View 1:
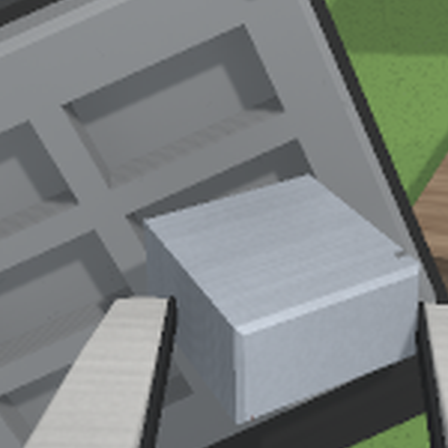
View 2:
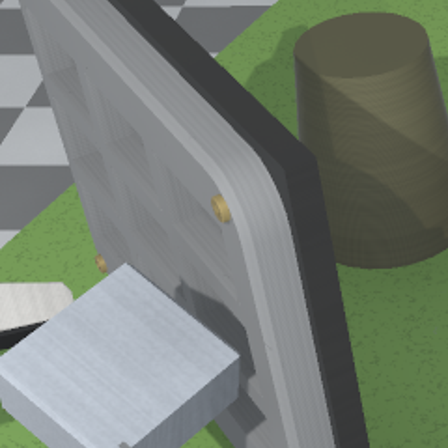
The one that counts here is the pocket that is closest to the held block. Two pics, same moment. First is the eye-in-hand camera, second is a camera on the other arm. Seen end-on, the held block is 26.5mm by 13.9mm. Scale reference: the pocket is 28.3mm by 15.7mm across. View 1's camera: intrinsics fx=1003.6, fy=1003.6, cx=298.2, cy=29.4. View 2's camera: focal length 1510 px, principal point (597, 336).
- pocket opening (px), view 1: (231, 216)
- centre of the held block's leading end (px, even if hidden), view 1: (228, 235)
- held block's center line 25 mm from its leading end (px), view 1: (316, 326)
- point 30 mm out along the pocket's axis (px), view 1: (261, 346)
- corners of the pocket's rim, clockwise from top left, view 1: (124, 215), (297, 137), (334, 216), (168, 291)
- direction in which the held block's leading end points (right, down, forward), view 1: [-0.50, -0.29, 0.81]
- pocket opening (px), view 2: (219, 321)
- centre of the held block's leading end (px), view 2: (185, 328)
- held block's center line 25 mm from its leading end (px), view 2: (73, 418)
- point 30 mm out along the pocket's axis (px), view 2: (52, 391)
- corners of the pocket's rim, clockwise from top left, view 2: (178, 247), (245, 328), (262, 398), (196, 315)
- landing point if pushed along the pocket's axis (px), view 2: (216, 315)
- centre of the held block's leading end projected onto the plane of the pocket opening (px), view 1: (224, 214)
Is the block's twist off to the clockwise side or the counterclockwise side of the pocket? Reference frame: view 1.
clockwise
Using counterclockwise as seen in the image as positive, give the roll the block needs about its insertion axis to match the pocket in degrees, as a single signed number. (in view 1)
23
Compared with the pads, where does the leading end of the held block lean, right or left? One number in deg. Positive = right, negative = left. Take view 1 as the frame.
-31
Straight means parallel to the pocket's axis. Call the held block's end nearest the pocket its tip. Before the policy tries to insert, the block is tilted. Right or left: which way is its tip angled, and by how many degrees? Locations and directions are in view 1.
Left, 20 degrees
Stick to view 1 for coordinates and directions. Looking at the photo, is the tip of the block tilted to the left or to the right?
To the left.
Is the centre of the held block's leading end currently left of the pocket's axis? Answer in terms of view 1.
yes
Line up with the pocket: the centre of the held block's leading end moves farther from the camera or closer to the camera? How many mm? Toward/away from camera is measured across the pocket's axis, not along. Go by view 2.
closer, 0.2 mm
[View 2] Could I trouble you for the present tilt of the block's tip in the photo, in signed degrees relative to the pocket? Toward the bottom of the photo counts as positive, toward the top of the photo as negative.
-15°
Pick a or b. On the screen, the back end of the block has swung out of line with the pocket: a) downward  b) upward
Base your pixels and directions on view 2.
a
